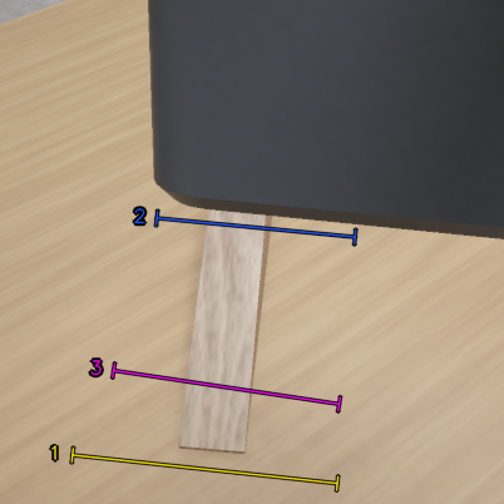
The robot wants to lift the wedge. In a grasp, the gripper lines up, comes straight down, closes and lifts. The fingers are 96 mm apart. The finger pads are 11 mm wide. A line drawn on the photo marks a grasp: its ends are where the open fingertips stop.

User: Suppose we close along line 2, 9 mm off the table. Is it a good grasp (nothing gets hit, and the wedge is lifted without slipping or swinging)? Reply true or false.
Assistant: true
